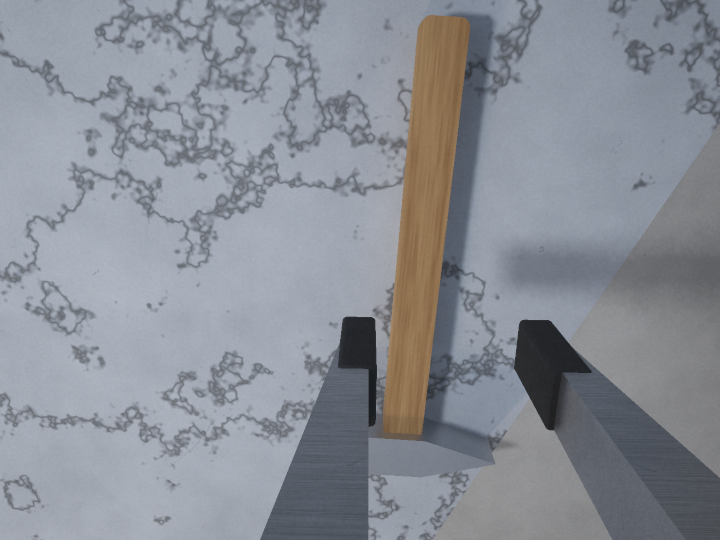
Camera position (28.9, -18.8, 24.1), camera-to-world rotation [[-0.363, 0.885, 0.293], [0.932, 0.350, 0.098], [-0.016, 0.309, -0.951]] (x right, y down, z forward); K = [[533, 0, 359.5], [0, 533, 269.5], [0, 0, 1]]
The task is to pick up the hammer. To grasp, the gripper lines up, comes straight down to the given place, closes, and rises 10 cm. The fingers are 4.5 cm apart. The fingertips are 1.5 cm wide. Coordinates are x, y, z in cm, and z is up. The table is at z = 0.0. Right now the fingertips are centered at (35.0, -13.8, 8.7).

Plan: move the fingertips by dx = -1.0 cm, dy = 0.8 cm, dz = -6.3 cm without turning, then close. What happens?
The fingers miss it, and close on air.

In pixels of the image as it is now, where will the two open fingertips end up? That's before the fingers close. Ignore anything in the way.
(400, 264) and (505, 266)

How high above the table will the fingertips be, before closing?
2.3 cm
